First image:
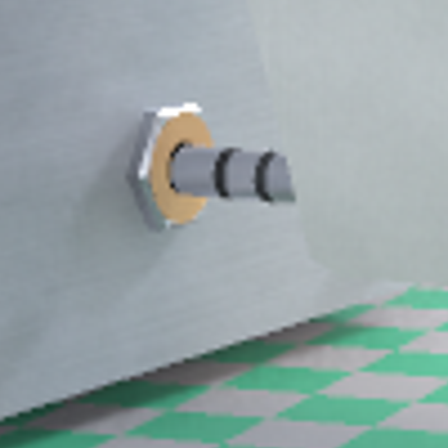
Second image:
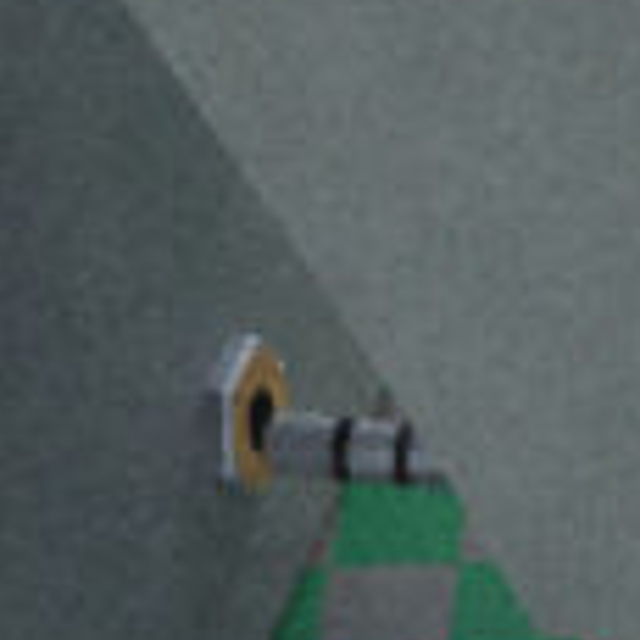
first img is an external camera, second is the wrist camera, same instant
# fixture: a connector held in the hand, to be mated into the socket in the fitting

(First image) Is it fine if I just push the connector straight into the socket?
No. Shift the connector 1.9 mm further from the camera. Then guide it straight in.
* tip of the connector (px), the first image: [180, 170]
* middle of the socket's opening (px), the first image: [182, 167]
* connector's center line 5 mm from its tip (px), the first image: [237, 174]
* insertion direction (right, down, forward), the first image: [-0.79, -0.21, 0.58]
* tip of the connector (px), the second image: [269, 442]
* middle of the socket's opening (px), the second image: [260, 420]
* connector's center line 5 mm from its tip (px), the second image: [355, 450]
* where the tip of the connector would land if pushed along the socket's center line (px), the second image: [248, 440]
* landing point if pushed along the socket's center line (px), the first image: [167, 169]
